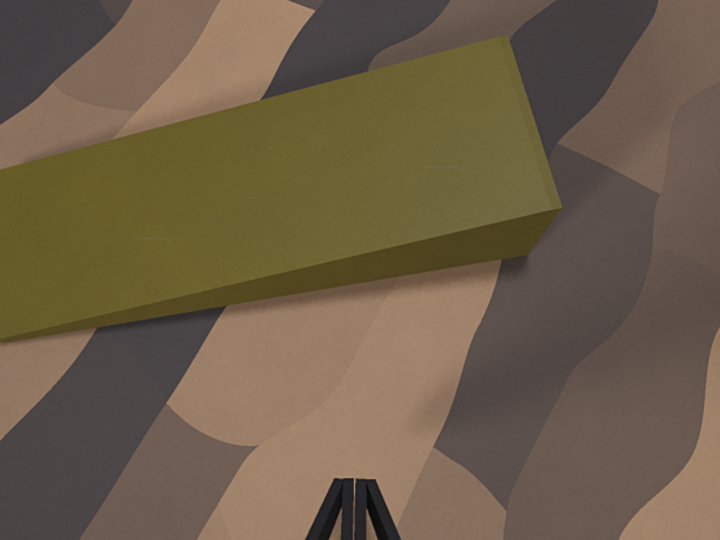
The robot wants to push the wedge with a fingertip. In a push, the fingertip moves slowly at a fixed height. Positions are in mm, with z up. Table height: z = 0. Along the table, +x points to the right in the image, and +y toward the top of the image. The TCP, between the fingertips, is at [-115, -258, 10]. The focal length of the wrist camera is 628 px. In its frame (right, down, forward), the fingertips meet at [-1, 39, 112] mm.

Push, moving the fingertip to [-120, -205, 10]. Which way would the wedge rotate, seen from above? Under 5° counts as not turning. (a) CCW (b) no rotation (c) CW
b
